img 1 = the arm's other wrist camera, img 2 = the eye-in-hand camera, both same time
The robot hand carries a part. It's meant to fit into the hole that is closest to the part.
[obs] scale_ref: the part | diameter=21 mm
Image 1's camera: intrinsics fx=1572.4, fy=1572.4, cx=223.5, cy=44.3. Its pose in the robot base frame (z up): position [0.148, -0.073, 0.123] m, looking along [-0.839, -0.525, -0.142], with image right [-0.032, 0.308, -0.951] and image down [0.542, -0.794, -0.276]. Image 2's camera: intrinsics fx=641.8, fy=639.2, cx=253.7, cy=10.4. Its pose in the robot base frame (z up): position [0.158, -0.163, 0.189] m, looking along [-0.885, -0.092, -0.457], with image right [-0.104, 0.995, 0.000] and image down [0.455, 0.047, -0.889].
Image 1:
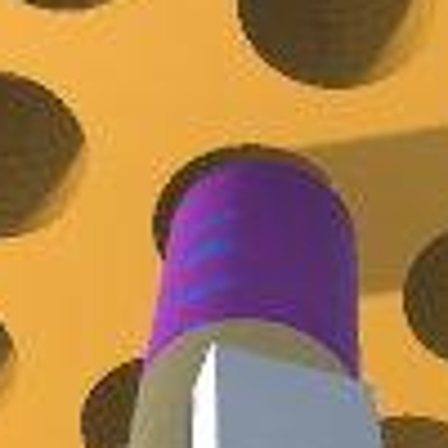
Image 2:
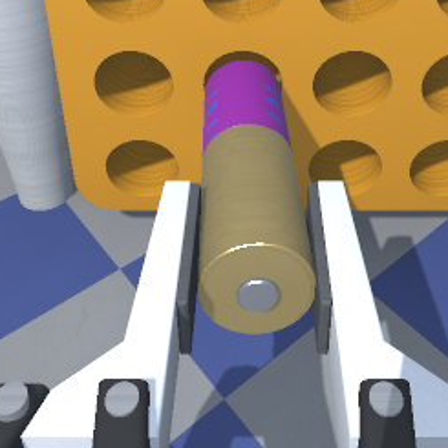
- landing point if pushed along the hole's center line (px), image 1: (262, 231)
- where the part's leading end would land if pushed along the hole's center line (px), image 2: (242, 89)
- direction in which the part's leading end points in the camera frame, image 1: [0.07, -0.38, 0.92]
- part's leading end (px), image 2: (242, 93)
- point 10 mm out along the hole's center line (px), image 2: (242, 105)
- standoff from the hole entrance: 2.2 mm
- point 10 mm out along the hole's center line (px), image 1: (250, 279)
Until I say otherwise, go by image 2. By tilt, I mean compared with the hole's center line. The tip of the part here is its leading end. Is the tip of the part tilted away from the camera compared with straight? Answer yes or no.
yes
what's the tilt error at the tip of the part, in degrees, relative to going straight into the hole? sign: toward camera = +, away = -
-5°
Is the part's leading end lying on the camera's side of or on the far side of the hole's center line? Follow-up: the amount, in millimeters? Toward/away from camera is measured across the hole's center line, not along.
far side, 1.6 mm
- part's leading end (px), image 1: (263, 242)
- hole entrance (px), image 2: (243, 84)
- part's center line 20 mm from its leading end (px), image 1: (254, 341)
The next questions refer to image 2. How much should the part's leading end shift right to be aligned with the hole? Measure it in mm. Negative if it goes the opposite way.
0.0
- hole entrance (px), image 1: (249, 227)
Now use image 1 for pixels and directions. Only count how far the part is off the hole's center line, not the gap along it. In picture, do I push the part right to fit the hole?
No
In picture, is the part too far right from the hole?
Yes
